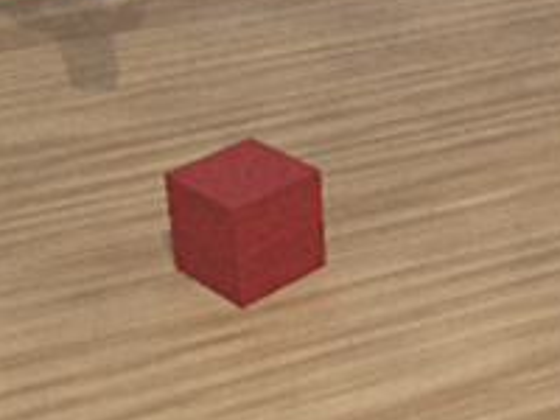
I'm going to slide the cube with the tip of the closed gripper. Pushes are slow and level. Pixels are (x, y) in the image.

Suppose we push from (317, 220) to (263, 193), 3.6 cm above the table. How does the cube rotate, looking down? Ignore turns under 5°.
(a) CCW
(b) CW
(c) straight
c
